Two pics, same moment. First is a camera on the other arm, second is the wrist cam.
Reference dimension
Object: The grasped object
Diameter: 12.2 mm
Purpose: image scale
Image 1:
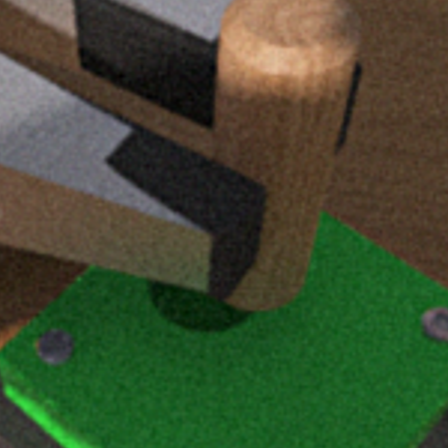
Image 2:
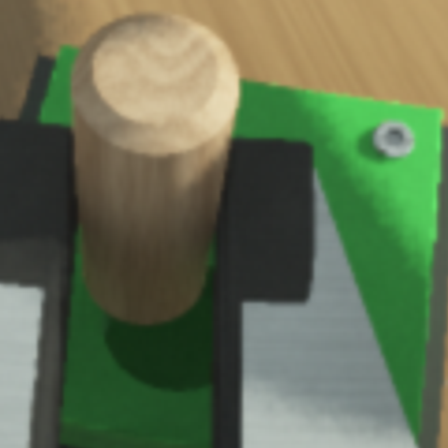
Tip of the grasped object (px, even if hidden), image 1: x=254, y=275
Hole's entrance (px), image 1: x=205, y=281
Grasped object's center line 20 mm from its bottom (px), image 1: x=269, y=171
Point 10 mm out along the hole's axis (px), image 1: x=208, y=234
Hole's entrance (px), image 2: x=176, y=323
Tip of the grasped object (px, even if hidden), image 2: x=143, y=273
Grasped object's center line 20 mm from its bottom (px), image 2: x=148, y=193
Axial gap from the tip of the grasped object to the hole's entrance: 1.0 mm
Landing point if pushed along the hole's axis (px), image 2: x=143, y=277
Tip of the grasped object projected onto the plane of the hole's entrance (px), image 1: x=253, y=280
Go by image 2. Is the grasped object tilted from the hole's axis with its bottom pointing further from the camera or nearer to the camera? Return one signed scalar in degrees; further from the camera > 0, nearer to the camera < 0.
0.0
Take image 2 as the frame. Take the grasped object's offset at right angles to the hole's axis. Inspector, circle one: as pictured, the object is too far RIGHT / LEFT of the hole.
Left
